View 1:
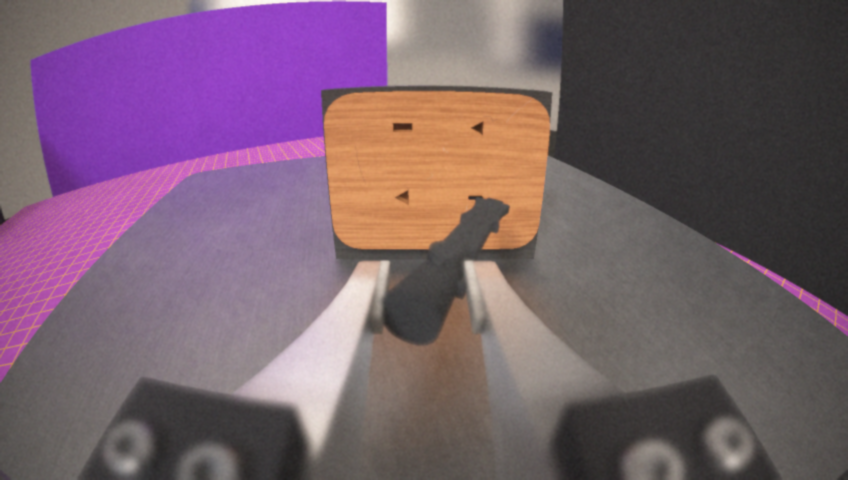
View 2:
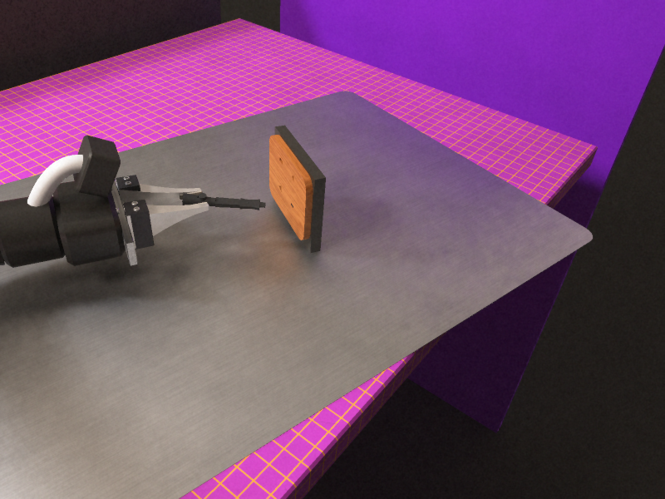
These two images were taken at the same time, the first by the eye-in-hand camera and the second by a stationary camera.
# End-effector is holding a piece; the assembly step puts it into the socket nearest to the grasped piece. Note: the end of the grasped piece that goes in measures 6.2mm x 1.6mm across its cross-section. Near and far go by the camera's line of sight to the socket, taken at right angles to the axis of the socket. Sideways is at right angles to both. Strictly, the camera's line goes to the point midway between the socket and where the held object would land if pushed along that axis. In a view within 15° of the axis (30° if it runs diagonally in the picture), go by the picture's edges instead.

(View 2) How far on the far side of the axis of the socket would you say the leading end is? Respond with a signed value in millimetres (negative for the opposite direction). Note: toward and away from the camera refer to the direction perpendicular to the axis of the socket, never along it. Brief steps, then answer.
View 2: leading end at (265, 205), socket at (292, 205)
View 1: leading end at (495, 201), socket at (475, 197)
Let g be the gap along the axis, d the offset away from view 2's camera, and s the offset downward in view 2
s ≈ -4.8 mm
In view 2 it looks 22.7 mm out along the axis: 0.95 g + 0.31 d = 22.7
In view 1 it looks 5.8 mm across the axis (right is positive): -0.97 d + 0.24 s = 5.8
Solving: g = 26.2 mm, d = -7.2 mm
Final answer: -7.2
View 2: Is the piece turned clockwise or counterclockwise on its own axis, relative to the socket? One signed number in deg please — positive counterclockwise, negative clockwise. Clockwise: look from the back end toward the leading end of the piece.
-6
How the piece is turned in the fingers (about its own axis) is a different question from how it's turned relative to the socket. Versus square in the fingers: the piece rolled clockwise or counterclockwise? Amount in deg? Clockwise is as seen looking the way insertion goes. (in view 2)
clockwise, 6 degrees
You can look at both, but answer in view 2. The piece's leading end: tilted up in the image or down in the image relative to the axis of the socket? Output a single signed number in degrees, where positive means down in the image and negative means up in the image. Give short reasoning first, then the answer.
Leading end at (265, 205)
50 mm back along its center line: (207, 201)
If it were straight, that would be at (208, 216)
The difference has a component of 14.8 px up in the image
At about 1.18 px/mm, that's 14.8 / 1.18 = 12.5 mm
Its back end leans asin(12.5 / 50) = 14° that way, so its leading end points down in the image
Final answer: 14
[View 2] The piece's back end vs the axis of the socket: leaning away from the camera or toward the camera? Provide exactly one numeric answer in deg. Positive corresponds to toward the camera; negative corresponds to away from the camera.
-18
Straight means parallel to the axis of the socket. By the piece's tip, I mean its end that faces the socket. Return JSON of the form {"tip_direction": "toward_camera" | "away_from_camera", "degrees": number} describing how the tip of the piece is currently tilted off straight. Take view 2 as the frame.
{"tip_direction": "toward_camera", "degrees": 18}
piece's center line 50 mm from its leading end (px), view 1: (447, 267)
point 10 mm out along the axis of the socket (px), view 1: (478, 206)
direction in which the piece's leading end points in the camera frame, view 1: [0.38, -0.39, 0.84]
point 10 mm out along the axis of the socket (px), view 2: (281, 207)
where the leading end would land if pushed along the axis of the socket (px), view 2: (293, 199)
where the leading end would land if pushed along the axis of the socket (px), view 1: (483, 179)
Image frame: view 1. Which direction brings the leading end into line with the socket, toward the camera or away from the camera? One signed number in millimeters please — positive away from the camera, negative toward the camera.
6.0
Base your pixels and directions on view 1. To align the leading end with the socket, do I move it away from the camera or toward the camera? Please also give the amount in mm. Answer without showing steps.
away, 6.0 mm
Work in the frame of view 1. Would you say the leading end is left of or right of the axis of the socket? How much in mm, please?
right, 6.2 mm
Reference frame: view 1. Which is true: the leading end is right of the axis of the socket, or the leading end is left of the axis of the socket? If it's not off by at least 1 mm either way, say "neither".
right
